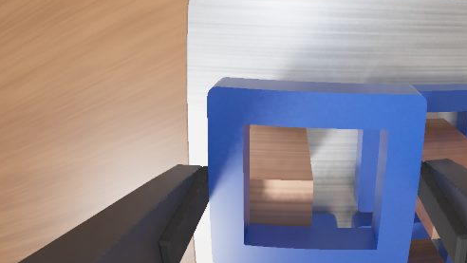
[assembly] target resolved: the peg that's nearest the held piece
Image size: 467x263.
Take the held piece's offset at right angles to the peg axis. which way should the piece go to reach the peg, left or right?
left
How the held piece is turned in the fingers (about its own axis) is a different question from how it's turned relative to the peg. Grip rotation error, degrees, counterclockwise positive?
-4°
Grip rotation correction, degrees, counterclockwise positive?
+4°
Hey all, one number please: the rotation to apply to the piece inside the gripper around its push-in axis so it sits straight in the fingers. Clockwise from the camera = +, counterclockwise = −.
-4°
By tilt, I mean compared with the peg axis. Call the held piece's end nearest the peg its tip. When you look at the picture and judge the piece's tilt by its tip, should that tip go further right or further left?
The tip should go further left.
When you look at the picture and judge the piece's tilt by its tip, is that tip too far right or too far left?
The tip is too far right.
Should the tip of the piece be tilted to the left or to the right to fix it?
The tip should be tilted to the left.
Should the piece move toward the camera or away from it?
away
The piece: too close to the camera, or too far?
Too close
